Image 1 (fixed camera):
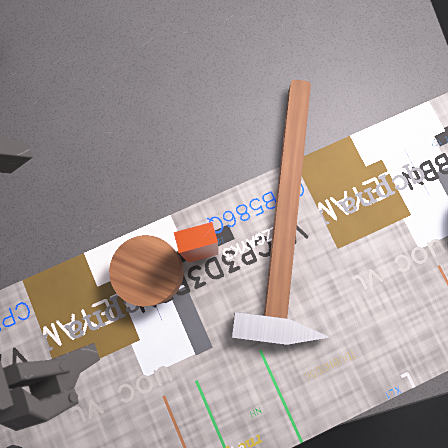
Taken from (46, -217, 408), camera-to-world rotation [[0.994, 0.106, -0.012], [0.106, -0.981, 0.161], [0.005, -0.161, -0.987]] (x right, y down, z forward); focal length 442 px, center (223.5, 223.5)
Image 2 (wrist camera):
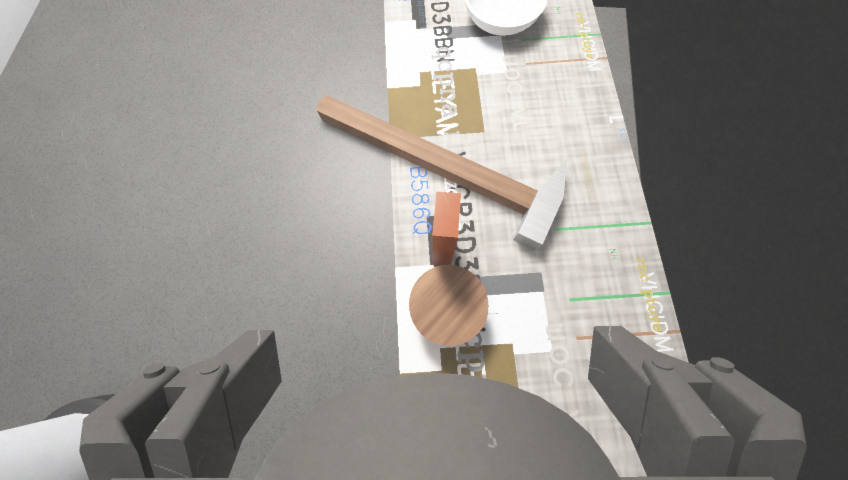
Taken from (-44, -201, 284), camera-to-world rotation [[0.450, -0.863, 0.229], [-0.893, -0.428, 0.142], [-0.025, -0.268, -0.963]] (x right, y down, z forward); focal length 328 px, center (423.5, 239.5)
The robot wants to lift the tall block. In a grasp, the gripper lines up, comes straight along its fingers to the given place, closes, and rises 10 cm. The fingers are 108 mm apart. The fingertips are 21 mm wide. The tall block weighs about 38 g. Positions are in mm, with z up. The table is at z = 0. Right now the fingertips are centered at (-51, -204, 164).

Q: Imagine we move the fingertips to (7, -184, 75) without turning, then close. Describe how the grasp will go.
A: It's held firmly, and lifts cleanly.
